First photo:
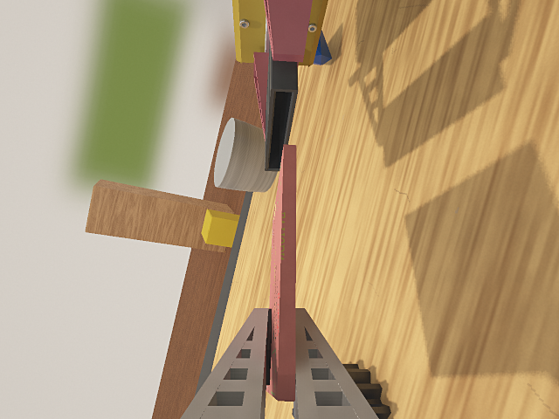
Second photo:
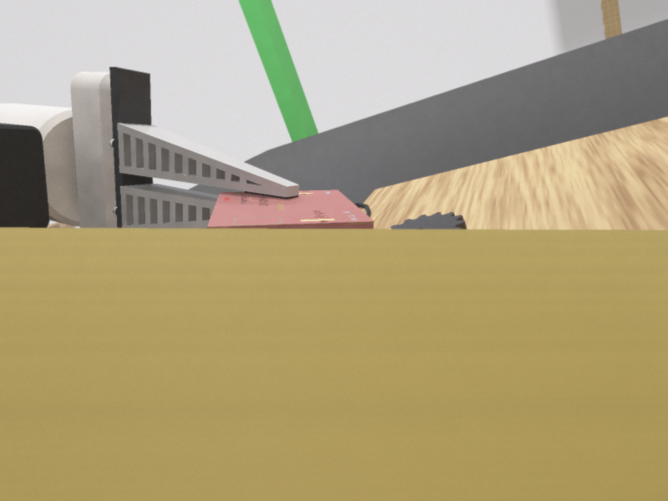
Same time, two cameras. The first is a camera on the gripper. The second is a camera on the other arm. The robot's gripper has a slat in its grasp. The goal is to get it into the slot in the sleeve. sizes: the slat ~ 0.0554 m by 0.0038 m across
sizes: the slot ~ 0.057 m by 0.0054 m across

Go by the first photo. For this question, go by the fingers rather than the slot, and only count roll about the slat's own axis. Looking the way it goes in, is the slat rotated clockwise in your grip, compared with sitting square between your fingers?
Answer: Yes
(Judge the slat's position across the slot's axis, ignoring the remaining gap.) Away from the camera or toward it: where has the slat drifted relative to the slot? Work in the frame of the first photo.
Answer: Toward it
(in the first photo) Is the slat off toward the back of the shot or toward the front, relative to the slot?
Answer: Toward the front
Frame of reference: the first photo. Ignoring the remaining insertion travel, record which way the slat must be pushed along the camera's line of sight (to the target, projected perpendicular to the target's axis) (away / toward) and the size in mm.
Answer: Away, 7.4 mm
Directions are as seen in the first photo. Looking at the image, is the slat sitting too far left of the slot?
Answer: No
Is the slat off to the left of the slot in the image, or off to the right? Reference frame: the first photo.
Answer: It's off to the right.
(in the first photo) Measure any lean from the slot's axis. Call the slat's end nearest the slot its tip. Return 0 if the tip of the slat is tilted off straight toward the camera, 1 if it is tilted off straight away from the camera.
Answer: 1
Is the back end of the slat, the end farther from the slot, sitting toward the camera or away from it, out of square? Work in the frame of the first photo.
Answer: Toward the camera
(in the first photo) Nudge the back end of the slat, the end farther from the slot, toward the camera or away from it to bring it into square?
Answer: Away from it
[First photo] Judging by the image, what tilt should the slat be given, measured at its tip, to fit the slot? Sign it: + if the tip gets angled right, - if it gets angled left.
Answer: -2°
